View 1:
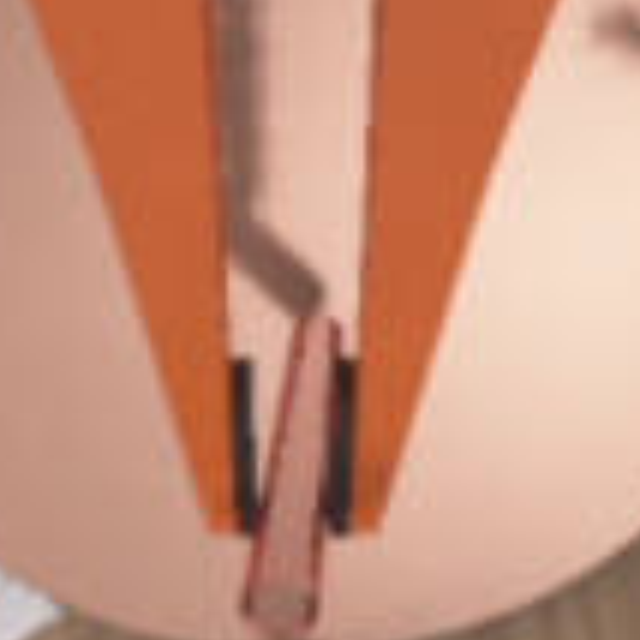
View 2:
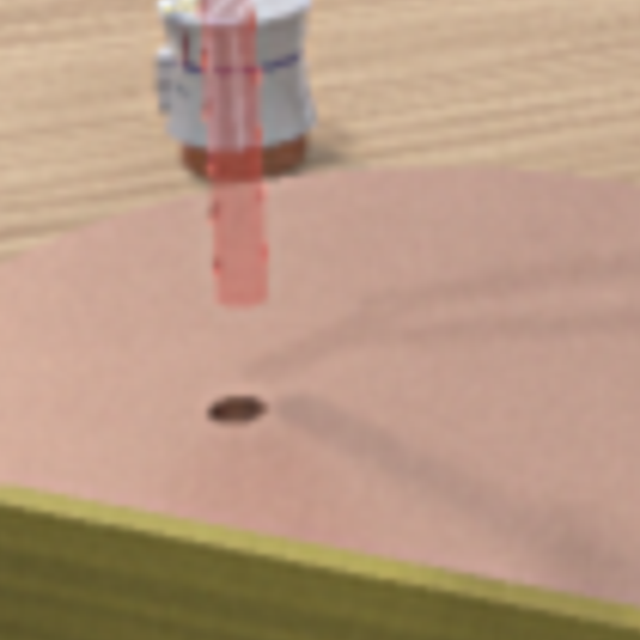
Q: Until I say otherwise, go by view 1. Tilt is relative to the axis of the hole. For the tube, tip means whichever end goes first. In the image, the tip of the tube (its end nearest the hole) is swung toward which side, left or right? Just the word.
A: right
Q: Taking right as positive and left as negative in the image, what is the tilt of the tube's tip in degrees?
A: 3°
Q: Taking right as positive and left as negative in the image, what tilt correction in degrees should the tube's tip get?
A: -3°
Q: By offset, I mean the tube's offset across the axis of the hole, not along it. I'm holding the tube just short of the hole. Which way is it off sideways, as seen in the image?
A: Left.
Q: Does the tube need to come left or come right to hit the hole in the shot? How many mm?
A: Right, 8 mm
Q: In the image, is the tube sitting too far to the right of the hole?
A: No
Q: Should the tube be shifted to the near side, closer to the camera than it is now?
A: No
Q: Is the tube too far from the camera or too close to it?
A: Too close to the camera, by 2 mm.
